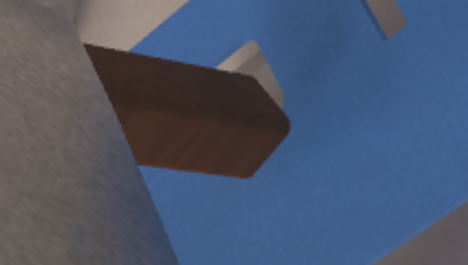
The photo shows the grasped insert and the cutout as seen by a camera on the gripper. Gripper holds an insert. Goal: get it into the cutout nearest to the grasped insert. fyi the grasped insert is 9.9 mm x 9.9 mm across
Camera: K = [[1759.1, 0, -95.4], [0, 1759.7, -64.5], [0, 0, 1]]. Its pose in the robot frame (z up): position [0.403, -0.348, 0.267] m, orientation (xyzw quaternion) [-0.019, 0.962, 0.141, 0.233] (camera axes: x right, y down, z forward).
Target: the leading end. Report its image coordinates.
(246, 126)

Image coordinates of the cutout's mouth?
(238, 93)

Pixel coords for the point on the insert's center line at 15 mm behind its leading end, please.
(170, 114)

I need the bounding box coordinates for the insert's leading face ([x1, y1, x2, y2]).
[200, 69, 295, 184]

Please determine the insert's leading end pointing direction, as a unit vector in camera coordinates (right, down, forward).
[0.72, 0.17, 0.67]

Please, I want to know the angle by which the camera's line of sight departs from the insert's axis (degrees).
36

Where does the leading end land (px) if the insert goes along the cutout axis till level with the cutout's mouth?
(275, 131)

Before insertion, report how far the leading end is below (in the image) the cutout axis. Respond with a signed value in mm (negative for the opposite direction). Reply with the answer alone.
+4

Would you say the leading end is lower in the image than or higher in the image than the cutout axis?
Lower

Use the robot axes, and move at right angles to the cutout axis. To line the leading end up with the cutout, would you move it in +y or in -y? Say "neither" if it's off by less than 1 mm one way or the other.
-y

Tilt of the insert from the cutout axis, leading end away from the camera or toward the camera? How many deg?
0°

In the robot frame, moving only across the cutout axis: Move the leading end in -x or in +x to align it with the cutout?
+x

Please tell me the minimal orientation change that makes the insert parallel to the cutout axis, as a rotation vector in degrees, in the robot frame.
[0, 0, 0]

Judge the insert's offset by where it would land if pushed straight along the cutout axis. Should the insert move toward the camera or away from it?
away

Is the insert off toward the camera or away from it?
toward

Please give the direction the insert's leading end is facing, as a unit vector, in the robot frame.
[-0.36, 0.37, -0.86]

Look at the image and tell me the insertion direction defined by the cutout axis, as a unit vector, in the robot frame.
[-0.36, 0.37, -0.86]

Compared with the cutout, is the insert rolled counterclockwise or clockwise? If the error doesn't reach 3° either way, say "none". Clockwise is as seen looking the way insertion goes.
Counterclockwise

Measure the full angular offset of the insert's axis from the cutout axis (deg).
0
